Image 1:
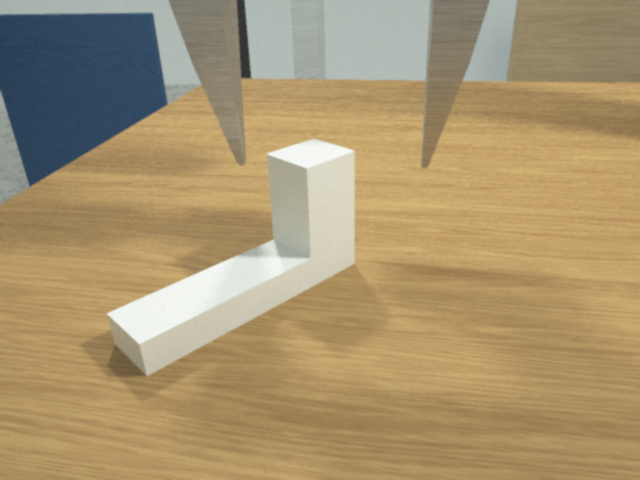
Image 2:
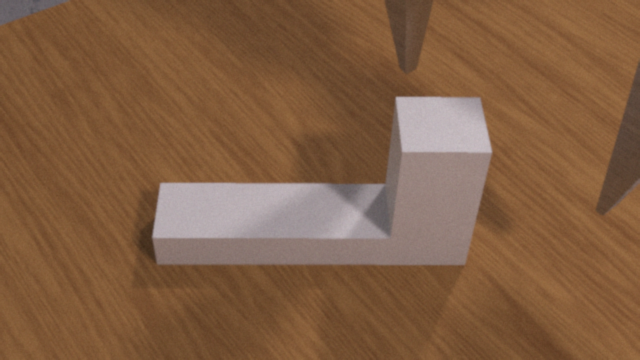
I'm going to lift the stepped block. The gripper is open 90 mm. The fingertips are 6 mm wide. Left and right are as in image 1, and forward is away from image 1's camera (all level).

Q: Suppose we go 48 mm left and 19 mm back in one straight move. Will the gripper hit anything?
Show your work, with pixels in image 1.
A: Path of the gripper's tip: [331, 165] to [230, 181]
Height above the table: 44 mm to 44 mm
After 37 mm, a finger hits the stepped block at [353, 150].
Answer: Yes
